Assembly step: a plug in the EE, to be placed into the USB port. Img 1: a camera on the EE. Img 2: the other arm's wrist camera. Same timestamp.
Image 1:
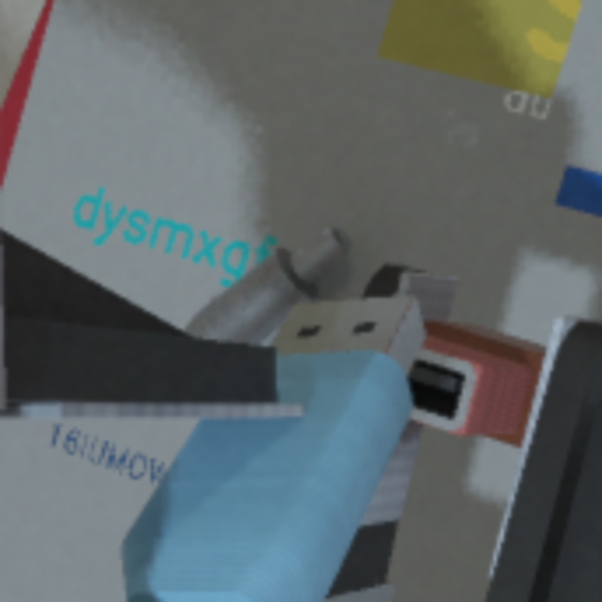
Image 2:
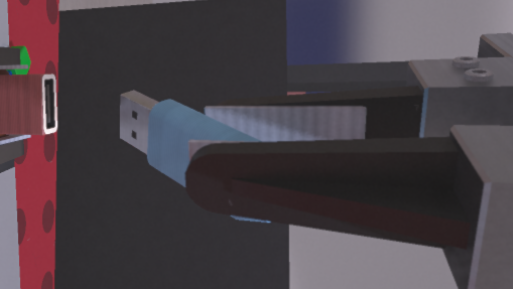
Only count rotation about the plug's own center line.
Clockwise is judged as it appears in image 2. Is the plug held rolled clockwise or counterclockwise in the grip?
Counterclockwise
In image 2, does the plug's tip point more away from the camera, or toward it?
Away
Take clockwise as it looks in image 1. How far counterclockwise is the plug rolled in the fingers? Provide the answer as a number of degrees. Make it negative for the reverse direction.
3
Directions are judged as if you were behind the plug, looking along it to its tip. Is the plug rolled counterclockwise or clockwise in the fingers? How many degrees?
3° counterclockwise
